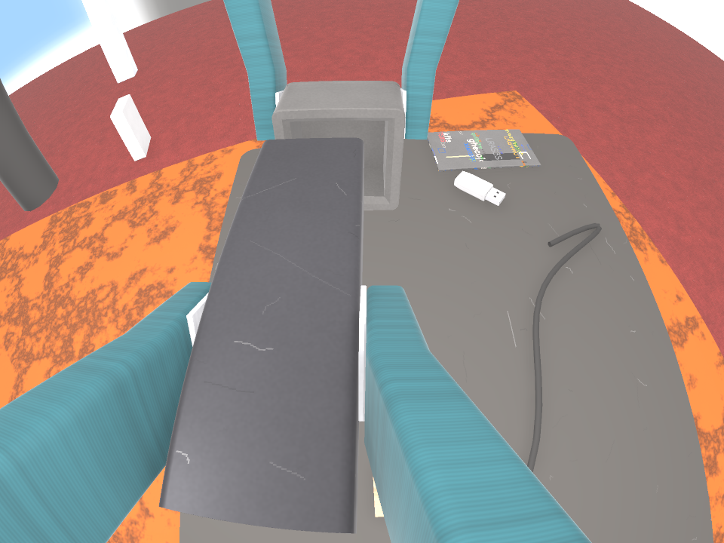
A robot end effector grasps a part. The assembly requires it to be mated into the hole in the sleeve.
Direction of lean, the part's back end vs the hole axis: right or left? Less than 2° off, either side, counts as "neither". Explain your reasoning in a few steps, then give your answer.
Tip at (315, 179)
50 mm back along its center line: (293, 314)
If it were straight, that would be at (294, 315)
The difference has a component of 0.9 px left
At about 4.45 px/mm, that's 0.9 / 4.45 = 0.2 mm
Its back end leans asin(0.2 / 50) = 0° that way
So: neither
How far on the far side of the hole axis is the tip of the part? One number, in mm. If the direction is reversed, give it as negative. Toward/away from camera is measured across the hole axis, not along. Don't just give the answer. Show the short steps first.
Tip at (315, 179), hole at (339, 164)
Gap along the axis ≈ 11.0 mm
Pushed straight in, it lands at (319, 160)
Its miss has a component of 1.2 px to the near side
Scale that way ≈ 2.44 px/mm
Offset = 1.2 / 2.44 = 0.5 mm
So: -0.5
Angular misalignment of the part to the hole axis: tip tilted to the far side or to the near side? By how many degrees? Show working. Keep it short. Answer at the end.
If it were straight, the part would be seen about 37° from end-on
It's seen about 37° from end-on
Its back end leans 37 - 37 = 0°
So: 0°
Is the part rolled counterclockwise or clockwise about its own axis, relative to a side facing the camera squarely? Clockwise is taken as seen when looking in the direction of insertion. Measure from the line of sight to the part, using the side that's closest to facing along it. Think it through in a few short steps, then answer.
Across its tip, its midline runs from (269, 180) to (364, 179)
Square to the camera, that would run from (268, 171) to (362, 187)
So it's rolled about 13° counterclockwise
So: counterclockwise
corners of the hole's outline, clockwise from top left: (288, 124), (388, 123), (384, 199), (299, 199)
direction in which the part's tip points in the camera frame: [0.02, -0.77, 0.64]
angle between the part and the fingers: 31°
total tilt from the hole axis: 0°
